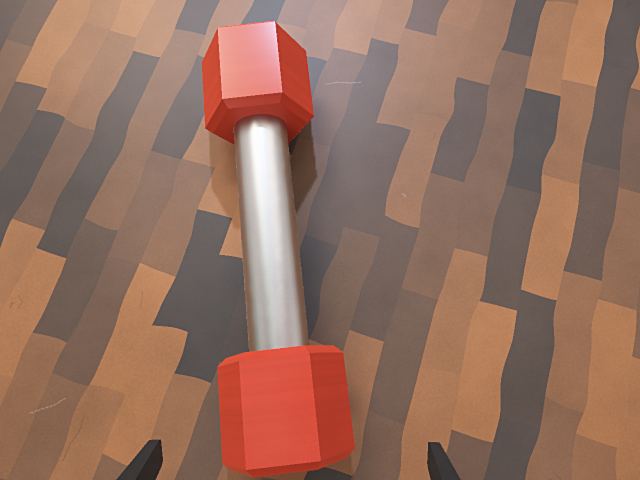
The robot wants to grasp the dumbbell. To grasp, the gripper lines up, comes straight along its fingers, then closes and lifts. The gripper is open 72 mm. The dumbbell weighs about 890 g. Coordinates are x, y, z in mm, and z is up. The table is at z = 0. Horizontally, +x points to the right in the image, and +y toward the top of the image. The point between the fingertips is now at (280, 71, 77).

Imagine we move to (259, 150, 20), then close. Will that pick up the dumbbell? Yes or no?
Yes

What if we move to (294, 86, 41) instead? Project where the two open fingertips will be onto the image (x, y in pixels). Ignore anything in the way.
(240, 388) and (446, 389)

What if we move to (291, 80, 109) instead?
(165, 422) and (503, 424)

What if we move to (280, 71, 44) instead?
(194, 436) and (408, 438)

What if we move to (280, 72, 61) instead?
(180, 438) and (417, 440)
